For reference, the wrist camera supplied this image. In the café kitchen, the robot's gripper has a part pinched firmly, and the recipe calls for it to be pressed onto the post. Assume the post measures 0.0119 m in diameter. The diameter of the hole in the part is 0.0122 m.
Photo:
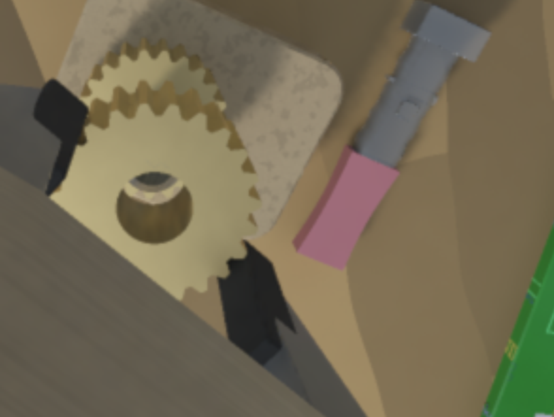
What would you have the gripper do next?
It's lined up and straight, so slide it straight on.
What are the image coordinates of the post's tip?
(152, 165)
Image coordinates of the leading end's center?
(152, 172)
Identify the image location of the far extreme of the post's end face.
(153, 186)
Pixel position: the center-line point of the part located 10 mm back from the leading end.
(153, 191)
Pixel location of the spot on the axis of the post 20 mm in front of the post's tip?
(153, 205)
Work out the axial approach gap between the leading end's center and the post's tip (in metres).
0.0037
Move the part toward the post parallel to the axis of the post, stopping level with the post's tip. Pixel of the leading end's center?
(152, 166)
